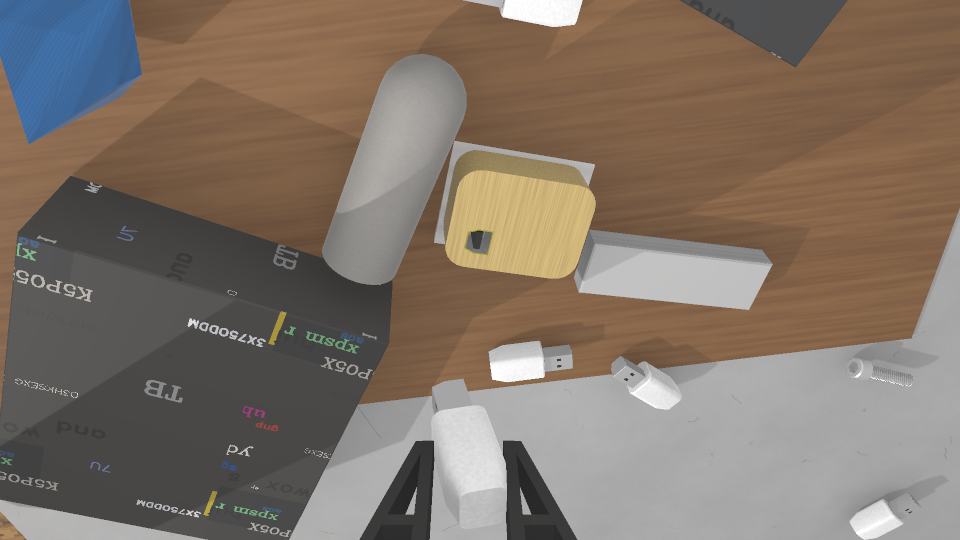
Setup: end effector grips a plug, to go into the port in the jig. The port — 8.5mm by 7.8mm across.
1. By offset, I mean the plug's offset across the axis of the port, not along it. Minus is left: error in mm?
-13.8 mm

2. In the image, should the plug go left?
No

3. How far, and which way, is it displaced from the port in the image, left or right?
13.8 mm left

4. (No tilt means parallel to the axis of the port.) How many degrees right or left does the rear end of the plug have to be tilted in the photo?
9° left.

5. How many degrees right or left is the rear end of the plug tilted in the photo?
9° right.

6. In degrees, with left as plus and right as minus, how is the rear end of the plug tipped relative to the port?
-9°

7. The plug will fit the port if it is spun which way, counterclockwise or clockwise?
clockwise

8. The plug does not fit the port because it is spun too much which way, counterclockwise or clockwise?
counterclockwise

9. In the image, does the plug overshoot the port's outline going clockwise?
No.

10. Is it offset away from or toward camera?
Toward

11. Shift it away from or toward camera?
Away
